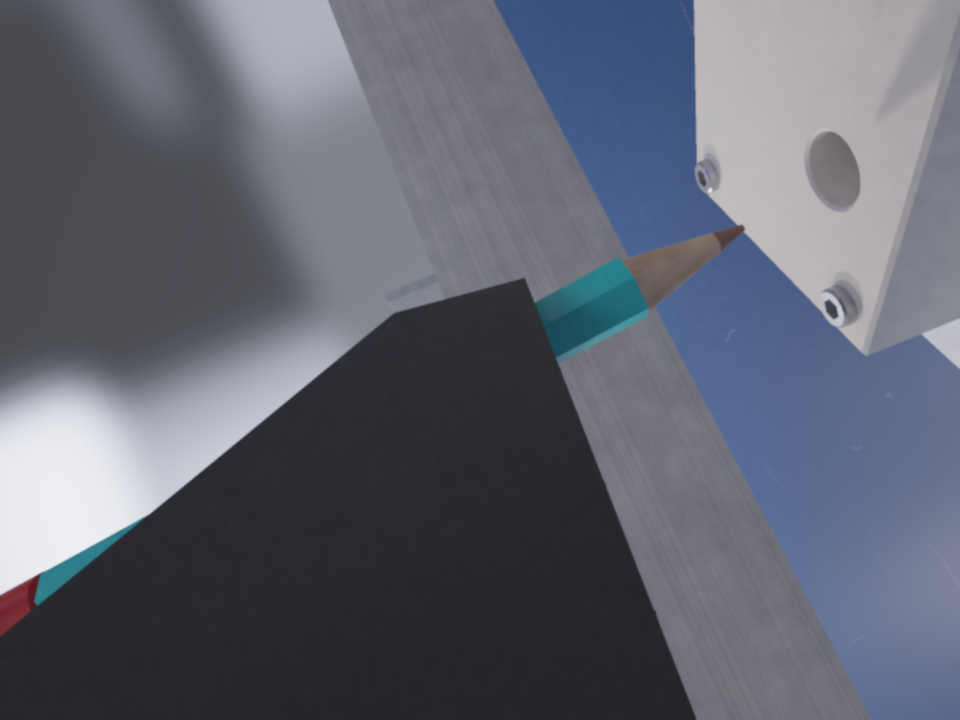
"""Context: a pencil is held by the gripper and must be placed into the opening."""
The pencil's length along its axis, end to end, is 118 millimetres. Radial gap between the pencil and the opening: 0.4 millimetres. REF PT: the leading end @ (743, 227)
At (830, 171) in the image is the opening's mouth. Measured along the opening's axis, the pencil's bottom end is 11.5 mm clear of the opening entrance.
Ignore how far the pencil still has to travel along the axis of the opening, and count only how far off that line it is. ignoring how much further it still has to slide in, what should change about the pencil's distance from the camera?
make it closer
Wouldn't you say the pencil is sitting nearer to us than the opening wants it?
No
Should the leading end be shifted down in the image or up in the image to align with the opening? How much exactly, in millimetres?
2.3 mm up
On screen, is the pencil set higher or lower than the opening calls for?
lower
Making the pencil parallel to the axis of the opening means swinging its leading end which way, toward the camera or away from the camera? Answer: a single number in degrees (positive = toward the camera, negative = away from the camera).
-4.3
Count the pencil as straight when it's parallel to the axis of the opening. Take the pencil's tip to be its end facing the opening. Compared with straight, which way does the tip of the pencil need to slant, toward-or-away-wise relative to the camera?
Away from the camera
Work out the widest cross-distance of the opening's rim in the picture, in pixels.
79
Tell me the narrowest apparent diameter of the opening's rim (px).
47
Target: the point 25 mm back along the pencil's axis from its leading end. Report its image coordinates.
(566, 323)
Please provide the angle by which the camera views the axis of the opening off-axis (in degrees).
59.5
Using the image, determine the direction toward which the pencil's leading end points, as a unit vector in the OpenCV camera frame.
[0.87, -0.47, -0.11]
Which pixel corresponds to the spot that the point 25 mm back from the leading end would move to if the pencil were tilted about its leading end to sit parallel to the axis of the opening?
(558, 303)
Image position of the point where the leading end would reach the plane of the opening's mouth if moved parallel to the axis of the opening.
(829, 192)
